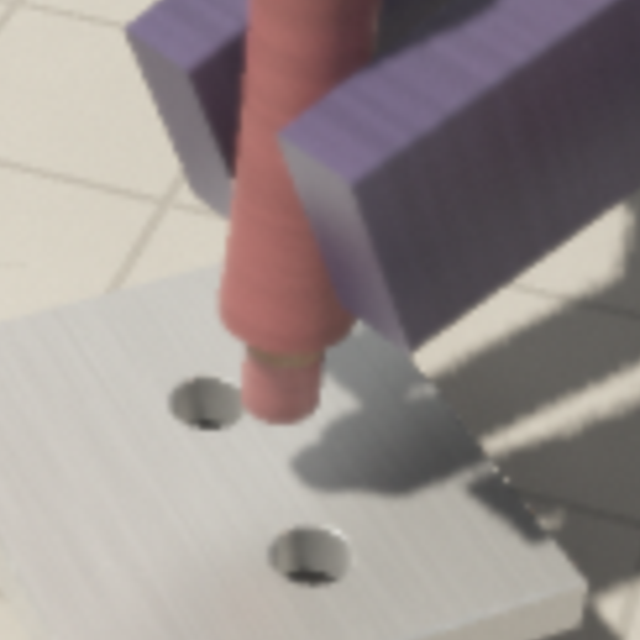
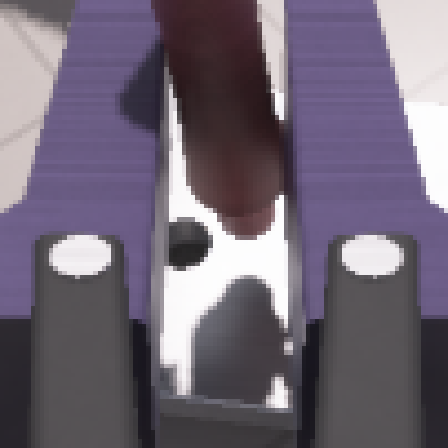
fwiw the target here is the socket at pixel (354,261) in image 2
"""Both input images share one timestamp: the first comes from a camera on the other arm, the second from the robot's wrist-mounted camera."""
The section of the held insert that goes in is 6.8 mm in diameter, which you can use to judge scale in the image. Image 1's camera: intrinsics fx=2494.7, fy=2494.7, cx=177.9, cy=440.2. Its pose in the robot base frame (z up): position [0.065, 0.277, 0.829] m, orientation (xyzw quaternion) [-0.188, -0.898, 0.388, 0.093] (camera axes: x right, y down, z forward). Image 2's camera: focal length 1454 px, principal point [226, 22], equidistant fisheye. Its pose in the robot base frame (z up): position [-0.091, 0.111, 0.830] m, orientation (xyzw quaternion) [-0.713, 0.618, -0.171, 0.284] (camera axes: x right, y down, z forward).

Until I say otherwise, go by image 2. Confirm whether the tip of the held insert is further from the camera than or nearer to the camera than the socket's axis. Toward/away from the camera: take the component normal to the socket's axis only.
further
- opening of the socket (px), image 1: [208, 402]
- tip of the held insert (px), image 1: [279, 399]
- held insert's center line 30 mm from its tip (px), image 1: [305, 107]
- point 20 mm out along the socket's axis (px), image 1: [215, 227]
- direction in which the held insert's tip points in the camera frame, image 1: [-0.04, 0.74, 0.68]
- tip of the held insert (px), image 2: [247, 215]
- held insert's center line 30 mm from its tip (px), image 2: [217, 63]
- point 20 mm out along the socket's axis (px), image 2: [348, 172]
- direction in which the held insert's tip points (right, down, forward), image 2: [0.11, 0.60, 0.79]
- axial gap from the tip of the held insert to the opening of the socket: 10 mm
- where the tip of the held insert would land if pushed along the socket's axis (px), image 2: [255, 257]
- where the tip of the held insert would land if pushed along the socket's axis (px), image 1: [274, 483]

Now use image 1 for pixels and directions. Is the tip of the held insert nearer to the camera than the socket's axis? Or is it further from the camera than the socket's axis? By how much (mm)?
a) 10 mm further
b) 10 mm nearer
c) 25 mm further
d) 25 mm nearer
b

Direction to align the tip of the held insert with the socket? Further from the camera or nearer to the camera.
further
